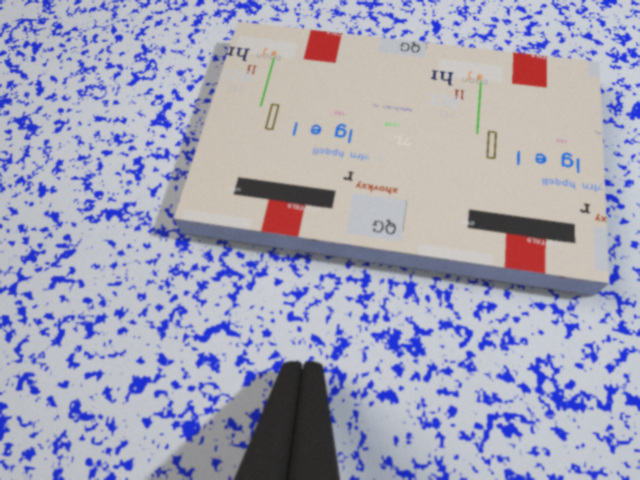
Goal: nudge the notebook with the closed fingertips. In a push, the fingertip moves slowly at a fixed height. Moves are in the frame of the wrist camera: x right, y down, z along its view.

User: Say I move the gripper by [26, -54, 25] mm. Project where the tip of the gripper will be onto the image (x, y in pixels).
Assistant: [384, 185]

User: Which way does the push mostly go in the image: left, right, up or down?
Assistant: up

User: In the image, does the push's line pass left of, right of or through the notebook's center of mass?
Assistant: Through it

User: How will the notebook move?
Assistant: It slides along with almost no turn.
